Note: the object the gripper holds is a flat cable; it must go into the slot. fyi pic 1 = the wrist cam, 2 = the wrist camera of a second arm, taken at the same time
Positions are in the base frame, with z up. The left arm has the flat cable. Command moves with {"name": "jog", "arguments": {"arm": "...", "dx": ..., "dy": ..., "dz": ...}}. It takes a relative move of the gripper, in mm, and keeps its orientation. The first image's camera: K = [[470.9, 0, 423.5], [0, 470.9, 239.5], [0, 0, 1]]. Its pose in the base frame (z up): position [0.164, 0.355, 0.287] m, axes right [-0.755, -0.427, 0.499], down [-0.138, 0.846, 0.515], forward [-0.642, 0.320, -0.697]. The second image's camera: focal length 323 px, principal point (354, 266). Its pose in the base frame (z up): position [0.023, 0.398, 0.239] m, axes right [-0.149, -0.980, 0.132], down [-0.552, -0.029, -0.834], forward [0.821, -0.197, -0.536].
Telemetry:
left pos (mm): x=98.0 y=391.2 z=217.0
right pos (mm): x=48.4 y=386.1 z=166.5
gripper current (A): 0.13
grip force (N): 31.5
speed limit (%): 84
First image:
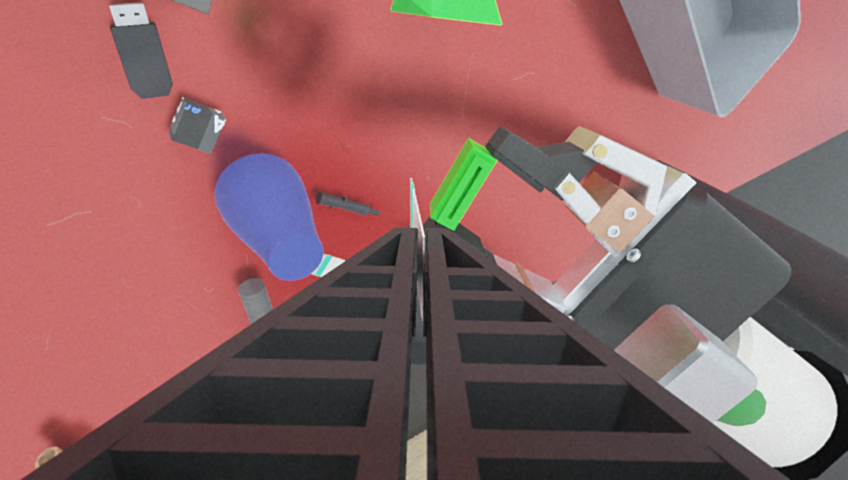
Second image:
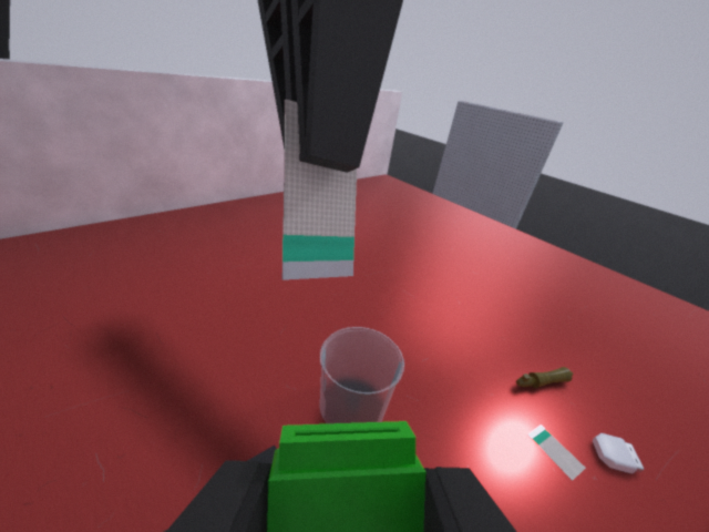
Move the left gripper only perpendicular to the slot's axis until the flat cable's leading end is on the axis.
{"name": "jog", "arguments": {"arm": "left", "dx": -13.5, "dy": -4.7, "dz": 8.9}}
